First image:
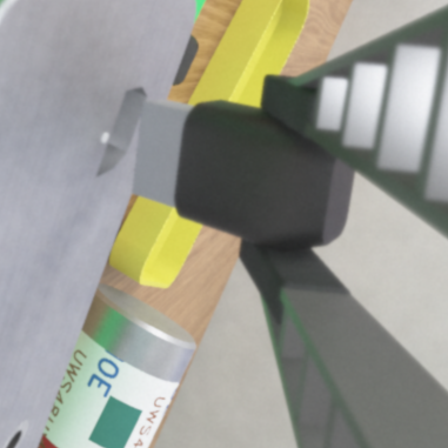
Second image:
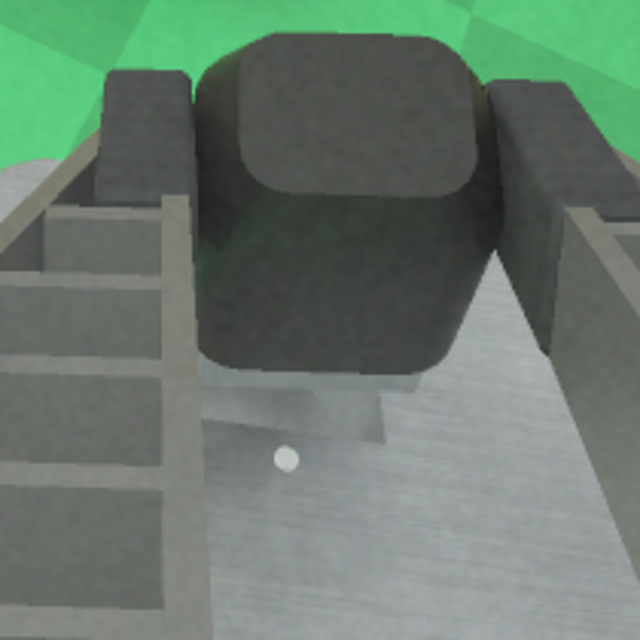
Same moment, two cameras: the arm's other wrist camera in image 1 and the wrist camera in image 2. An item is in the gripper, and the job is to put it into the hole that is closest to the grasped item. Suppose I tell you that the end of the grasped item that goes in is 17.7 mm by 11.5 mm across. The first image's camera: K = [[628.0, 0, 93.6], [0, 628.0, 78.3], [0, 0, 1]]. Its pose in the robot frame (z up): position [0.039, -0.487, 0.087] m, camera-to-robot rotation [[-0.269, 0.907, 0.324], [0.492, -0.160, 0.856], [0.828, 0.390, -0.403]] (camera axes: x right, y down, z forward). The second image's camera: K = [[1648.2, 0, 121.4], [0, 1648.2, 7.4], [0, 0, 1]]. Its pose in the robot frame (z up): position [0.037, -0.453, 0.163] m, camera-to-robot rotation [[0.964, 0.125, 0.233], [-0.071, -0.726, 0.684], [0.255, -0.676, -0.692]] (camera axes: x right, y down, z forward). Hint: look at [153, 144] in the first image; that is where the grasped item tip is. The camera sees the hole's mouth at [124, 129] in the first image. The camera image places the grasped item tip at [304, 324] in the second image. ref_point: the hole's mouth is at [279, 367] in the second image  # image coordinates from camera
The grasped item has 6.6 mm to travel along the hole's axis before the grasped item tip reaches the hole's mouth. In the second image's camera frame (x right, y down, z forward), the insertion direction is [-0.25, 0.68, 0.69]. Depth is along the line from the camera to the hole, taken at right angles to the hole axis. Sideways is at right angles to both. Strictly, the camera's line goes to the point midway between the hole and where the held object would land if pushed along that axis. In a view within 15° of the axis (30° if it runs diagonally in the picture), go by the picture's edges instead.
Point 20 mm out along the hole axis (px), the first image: [216, 175]
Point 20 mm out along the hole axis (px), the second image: [360, 233]
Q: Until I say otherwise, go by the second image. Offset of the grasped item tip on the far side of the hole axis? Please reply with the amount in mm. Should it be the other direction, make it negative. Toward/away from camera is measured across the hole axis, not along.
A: 0.2
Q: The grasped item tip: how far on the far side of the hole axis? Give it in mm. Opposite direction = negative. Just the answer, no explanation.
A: 0.2
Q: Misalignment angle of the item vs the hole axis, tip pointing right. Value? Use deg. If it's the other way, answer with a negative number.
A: 7
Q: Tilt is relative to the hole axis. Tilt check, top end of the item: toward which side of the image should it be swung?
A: Right
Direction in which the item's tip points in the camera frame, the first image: [-0.78, -0.16, 0.61]
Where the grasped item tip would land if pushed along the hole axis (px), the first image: [124, 129]
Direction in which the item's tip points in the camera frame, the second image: [0.00, 0.55, 0.83]
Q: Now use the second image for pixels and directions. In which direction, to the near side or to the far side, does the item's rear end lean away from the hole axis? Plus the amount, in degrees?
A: 17° to the near side
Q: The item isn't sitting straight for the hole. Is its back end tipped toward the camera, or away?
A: Toward
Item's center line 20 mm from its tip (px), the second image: [330, 218]
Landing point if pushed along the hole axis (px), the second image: [279, 365]
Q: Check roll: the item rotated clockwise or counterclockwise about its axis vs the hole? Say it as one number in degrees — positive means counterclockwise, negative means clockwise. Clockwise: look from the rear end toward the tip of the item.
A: 0
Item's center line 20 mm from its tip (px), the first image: [249, 169]
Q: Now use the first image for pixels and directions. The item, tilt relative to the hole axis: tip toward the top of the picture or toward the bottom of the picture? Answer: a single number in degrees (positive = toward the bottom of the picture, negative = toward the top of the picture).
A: 10
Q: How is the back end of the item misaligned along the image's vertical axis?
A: Tilted up
